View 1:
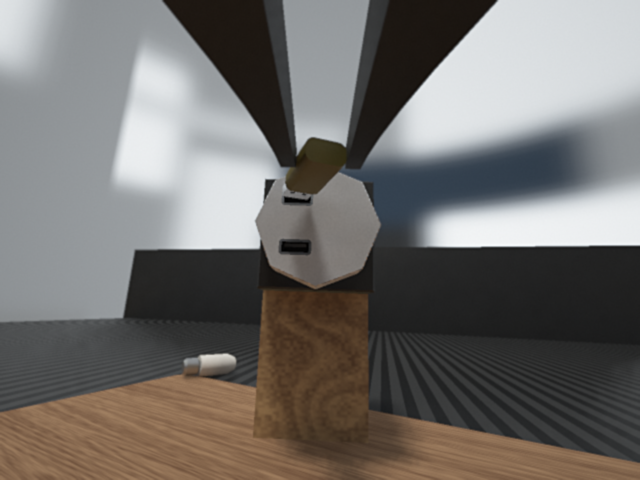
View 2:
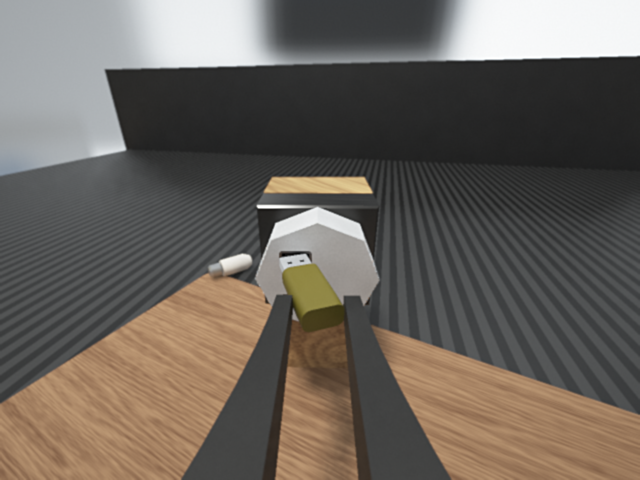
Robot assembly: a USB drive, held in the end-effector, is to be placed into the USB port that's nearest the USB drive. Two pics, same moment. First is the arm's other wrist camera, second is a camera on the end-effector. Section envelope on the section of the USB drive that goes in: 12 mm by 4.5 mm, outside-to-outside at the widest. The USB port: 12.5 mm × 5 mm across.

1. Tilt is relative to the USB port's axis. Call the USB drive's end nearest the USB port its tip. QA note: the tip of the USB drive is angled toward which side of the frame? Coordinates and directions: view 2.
Left
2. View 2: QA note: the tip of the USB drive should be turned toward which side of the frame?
Right
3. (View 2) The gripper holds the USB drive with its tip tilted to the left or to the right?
The tip is tilted to the left.
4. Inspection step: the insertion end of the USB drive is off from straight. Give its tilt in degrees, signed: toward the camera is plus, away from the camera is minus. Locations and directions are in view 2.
-3°
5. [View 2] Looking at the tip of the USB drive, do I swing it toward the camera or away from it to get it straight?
Toward
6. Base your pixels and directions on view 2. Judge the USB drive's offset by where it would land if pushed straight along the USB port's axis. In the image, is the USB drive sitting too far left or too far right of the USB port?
Left
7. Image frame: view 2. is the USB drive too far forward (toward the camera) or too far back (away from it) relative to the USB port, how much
too far forward, 1 mm
